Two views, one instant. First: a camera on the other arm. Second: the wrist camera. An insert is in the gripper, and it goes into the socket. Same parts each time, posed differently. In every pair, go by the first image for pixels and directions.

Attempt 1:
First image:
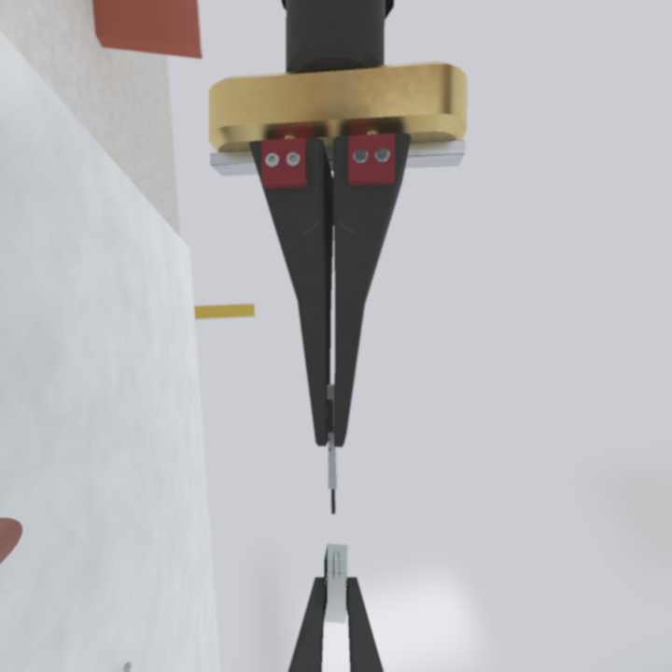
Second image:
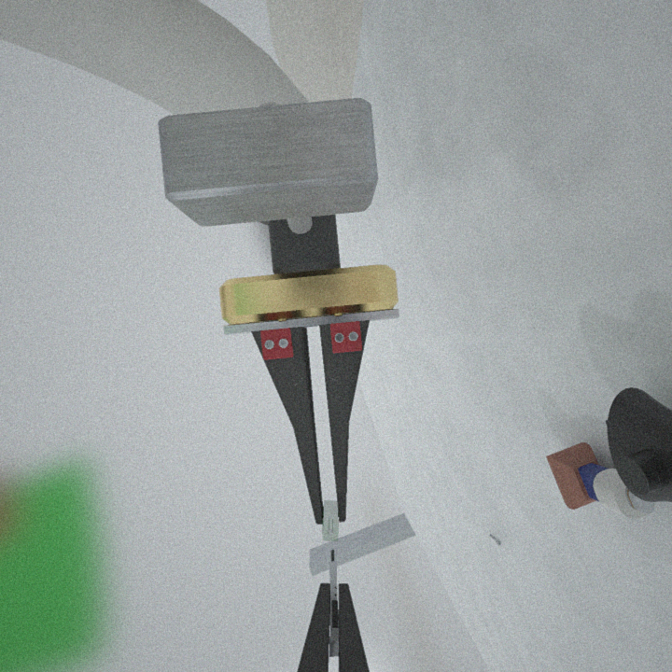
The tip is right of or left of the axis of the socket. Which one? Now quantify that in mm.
1 mm left
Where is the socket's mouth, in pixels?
(336, 551)

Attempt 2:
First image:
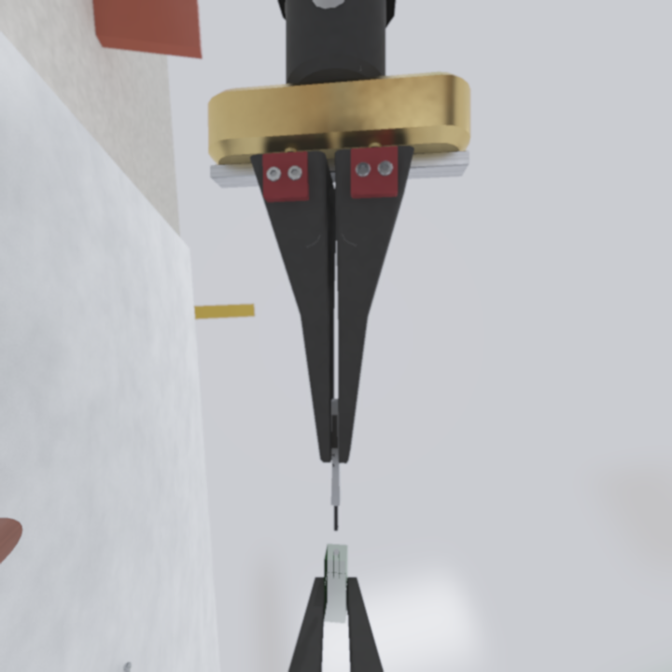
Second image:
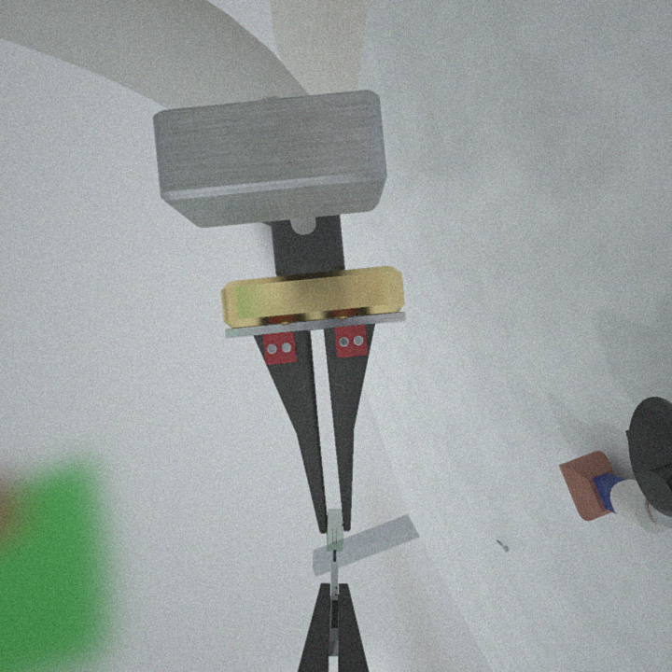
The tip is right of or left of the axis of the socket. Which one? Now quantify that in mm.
0 mm
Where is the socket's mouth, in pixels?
(336, 551)

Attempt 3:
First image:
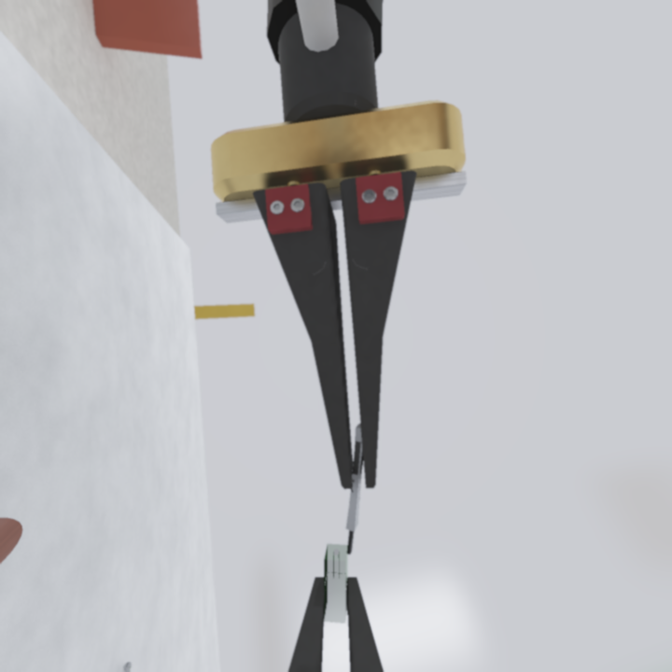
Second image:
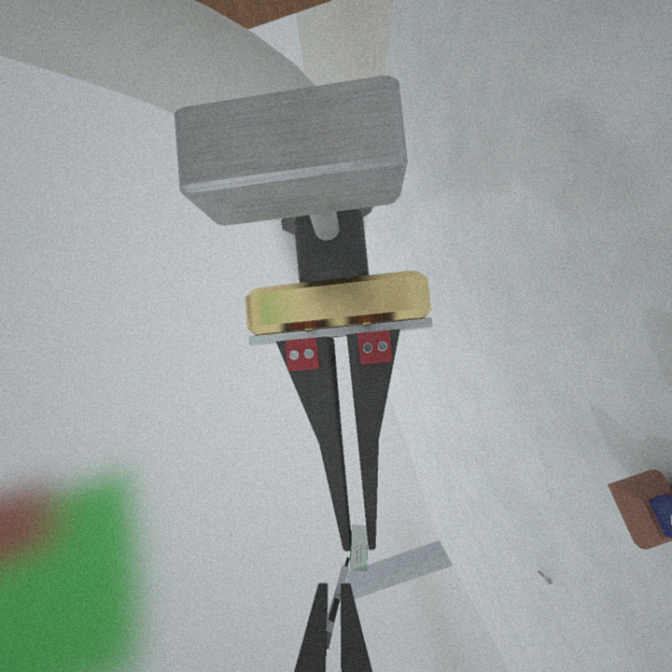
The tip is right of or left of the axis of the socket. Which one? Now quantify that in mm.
6 mm right
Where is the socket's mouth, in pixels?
(336, 551)
